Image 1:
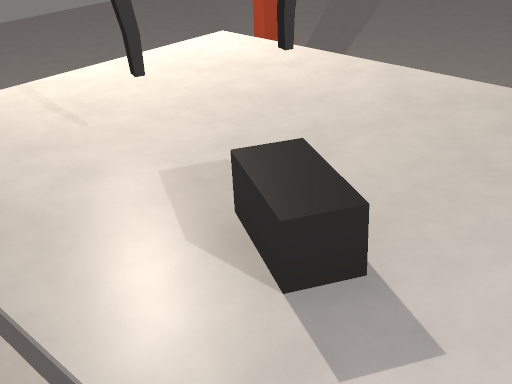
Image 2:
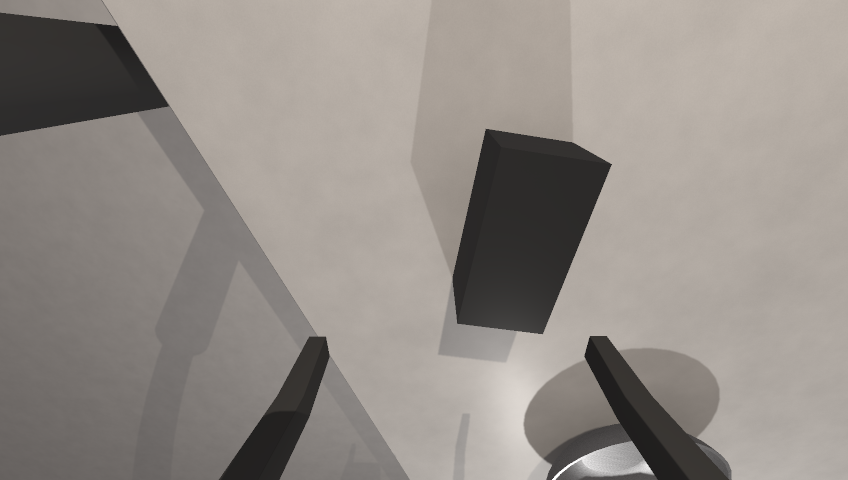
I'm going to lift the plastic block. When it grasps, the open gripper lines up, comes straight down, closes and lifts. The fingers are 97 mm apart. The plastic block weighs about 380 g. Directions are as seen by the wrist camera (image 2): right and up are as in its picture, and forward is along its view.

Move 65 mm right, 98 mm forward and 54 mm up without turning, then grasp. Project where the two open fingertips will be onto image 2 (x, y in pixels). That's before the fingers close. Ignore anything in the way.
[467, 219] and [615, 218]

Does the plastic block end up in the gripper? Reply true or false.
true
